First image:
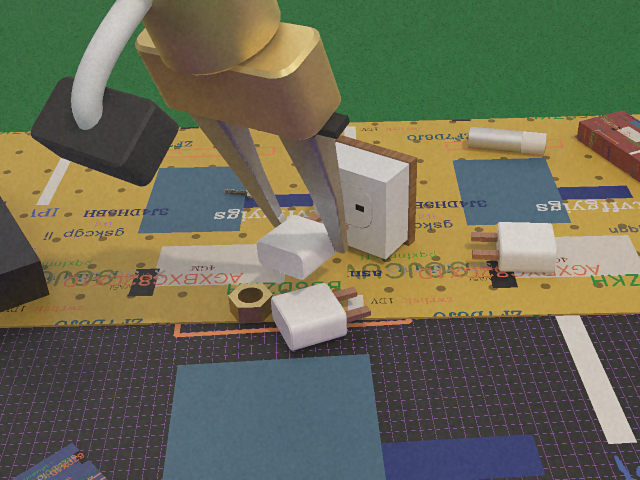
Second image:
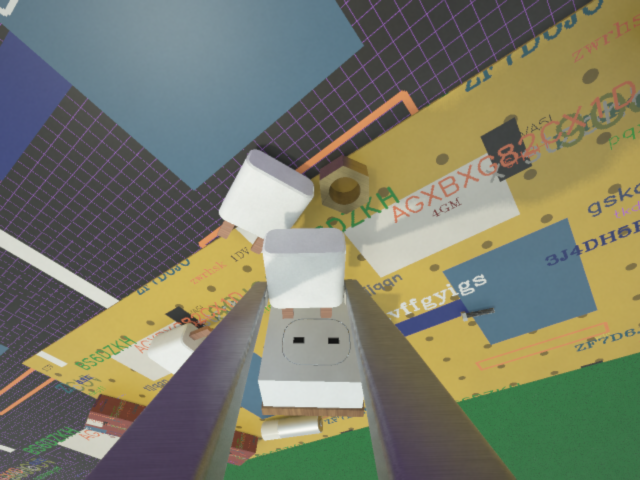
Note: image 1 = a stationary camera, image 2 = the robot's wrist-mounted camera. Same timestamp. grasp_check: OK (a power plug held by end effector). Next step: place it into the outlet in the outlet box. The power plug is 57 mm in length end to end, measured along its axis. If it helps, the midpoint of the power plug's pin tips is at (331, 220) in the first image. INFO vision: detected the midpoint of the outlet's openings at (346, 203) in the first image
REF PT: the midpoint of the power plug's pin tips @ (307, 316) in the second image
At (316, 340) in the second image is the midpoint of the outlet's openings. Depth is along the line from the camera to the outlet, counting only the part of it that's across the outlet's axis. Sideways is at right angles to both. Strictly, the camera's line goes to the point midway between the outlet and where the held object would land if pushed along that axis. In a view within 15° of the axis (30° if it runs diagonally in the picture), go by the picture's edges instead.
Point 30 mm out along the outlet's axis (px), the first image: (322, 223)
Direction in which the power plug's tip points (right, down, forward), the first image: [0.59, -0.46, 0.67]
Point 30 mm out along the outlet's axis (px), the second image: (315, 309)
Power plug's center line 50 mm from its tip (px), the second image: (304, 251)
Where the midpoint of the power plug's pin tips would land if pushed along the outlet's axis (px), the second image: (308, 342)
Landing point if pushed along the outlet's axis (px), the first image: (352, 203)

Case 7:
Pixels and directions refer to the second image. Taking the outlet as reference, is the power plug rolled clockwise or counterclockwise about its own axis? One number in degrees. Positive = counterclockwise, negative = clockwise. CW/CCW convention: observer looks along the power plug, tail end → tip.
3

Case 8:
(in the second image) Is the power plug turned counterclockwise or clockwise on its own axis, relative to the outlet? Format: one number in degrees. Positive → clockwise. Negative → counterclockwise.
-3

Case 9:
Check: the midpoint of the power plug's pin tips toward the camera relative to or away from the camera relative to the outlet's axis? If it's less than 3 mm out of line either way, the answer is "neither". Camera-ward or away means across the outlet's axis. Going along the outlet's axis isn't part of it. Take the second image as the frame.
neither

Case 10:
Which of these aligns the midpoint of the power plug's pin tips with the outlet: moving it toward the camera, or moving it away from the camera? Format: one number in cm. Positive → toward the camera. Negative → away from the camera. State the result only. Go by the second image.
-0.12

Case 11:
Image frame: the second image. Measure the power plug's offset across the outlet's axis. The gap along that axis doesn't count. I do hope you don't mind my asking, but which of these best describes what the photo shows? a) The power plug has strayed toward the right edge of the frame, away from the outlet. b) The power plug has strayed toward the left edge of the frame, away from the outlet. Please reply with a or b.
b

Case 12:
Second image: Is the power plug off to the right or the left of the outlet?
It's off to the left.

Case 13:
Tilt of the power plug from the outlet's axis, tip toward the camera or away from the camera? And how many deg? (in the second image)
Away, 1 deg

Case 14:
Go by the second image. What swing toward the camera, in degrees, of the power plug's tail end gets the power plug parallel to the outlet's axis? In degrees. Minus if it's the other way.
-1

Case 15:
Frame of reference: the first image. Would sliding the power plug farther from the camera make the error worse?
No

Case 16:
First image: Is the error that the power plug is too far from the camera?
No
